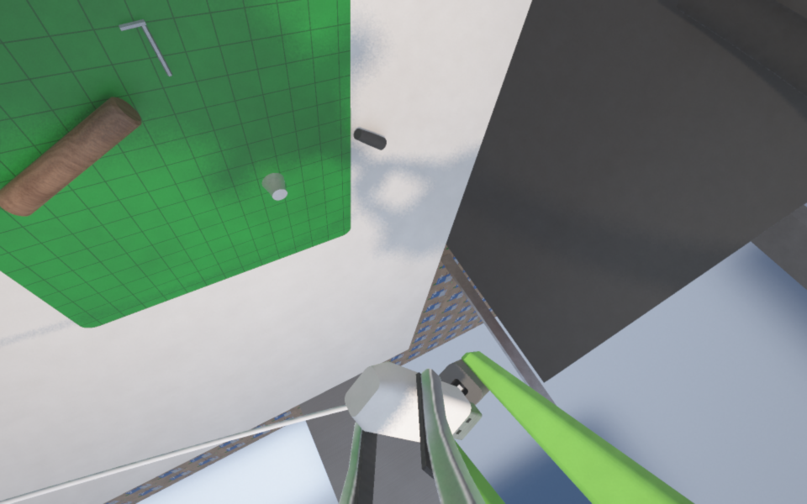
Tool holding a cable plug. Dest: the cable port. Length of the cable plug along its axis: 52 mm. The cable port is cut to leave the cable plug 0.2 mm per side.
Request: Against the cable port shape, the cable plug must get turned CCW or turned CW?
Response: CW

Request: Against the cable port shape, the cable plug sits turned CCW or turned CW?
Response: CCW

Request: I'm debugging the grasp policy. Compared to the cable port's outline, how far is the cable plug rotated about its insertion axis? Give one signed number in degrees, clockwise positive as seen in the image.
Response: -4°

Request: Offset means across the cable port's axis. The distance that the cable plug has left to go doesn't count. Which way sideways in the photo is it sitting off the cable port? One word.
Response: right

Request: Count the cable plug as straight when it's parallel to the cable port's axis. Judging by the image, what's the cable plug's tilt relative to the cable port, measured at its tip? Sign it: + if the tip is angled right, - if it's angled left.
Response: 20°

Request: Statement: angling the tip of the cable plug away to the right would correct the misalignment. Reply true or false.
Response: false

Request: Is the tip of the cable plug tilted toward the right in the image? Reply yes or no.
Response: yes

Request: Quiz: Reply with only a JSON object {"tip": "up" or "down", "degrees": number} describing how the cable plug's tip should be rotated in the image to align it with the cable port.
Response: {"tip": "up", "degrees": 20}

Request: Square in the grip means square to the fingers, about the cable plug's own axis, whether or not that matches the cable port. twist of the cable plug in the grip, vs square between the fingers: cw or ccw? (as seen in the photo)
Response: ccw

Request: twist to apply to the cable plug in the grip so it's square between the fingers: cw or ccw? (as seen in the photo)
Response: cw

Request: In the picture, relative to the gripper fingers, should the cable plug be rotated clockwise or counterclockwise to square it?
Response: It should be rotated clockwise.

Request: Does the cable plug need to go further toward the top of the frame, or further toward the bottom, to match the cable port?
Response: Further toward the top

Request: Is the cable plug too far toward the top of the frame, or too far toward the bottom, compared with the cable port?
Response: Too far toward the bottom

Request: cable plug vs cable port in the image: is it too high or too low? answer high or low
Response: low
